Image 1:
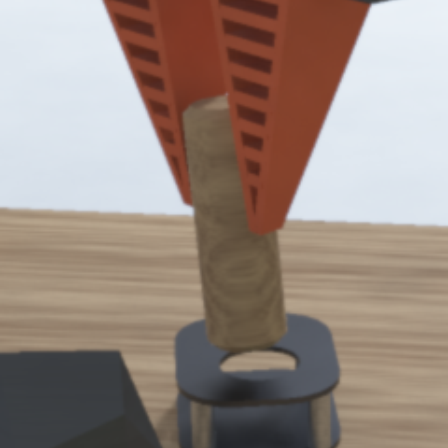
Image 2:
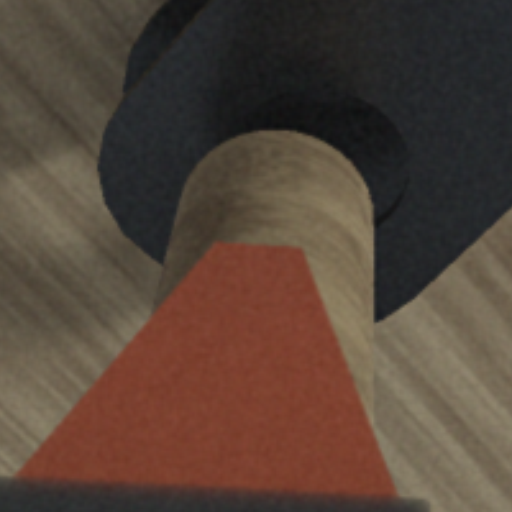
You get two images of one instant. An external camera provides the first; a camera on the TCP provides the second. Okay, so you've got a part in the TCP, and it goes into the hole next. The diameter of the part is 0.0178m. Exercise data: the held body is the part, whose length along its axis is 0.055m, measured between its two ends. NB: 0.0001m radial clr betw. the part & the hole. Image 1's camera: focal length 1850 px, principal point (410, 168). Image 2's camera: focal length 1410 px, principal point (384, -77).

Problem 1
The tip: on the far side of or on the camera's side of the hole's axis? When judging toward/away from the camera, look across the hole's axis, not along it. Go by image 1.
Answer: Camera's side
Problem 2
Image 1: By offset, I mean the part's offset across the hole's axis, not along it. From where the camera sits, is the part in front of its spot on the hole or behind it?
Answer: in front
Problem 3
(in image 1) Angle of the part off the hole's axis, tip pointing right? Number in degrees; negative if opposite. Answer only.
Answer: +4.2
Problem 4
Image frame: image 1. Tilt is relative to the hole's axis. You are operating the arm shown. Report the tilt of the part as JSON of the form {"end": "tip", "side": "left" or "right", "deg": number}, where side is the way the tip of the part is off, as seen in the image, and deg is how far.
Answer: {"end": "tip", "side": "right", "deg": 4.2}
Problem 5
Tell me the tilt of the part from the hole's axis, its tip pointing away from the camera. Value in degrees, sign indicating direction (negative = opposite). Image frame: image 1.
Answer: -5.3
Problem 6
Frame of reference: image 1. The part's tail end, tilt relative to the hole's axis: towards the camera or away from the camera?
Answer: Away
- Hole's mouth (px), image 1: (259, 362)
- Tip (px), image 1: (248, 341)
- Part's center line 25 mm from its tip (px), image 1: (236, 233)
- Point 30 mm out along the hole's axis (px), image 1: (256, 237)
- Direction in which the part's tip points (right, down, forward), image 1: [0.08, 0.97, 0.24]
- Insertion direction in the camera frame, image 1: [0.00, 0.95, 0.33]
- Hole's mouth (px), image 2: (317, 169)
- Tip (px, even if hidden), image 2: (277, 207)
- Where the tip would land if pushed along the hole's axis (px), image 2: (281, 169)
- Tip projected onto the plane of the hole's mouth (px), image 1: (248, 367)
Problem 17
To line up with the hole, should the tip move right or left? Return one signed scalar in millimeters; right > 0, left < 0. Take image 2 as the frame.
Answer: +3.4
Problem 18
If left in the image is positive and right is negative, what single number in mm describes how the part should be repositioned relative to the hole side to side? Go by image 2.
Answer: -3.4 mm
